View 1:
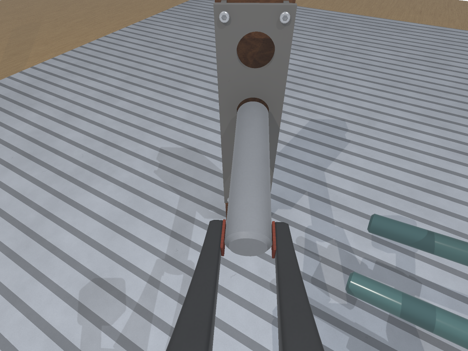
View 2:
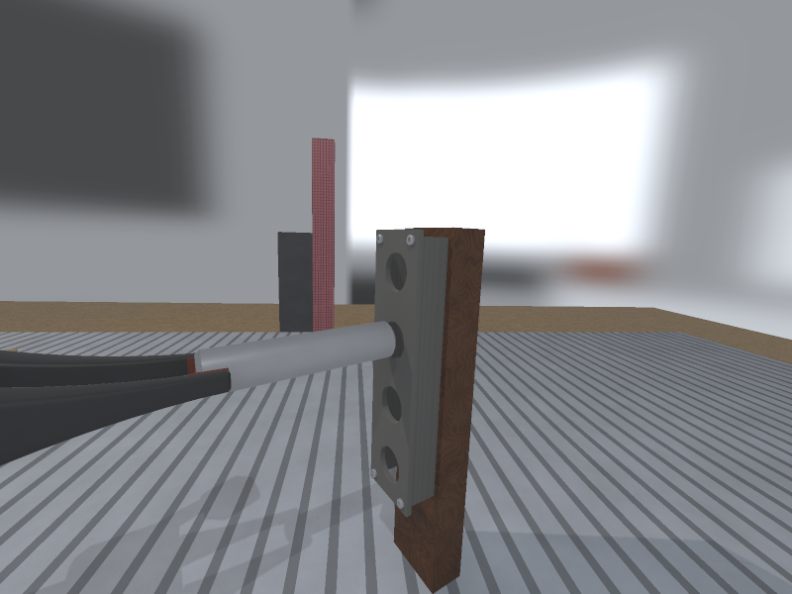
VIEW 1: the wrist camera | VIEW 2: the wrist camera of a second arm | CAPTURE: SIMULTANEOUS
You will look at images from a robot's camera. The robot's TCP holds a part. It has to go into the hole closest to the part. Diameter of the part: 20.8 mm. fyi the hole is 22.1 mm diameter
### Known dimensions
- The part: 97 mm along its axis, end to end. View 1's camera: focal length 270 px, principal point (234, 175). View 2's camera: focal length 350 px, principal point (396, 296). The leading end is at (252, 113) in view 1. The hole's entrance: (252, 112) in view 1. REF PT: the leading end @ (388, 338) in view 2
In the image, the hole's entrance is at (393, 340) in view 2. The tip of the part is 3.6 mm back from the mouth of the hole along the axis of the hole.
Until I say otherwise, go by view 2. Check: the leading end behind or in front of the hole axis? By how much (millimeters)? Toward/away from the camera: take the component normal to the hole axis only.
0.5 mm in front
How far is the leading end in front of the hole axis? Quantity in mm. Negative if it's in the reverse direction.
0.5
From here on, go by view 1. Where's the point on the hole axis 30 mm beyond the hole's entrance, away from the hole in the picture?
(252, 140)
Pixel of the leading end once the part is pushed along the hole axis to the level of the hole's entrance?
(252, 110)
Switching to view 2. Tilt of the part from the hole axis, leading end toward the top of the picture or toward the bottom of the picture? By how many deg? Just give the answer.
2° up
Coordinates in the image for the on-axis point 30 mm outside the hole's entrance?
(346, 347)
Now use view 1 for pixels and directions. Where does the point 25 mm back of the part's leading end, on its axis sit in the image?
(251, 137)
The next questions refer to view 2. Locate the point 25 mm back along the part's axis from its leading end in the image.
(348, 345)
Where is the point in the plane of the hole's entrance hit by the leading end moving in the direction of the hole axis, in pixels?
(393, 337)
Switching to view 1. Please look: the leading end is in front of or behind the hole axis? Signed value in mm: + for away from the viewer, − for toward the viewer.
-1.5
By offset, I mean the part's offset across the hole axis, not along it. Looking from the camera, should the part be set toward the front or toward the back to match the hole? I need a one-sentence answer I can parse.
It should be set toward the back.
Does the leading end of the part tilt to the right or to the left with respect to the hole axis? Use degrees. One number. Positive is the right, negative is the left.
1
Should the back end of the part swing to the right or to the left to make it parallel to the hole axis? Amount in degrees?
1° right
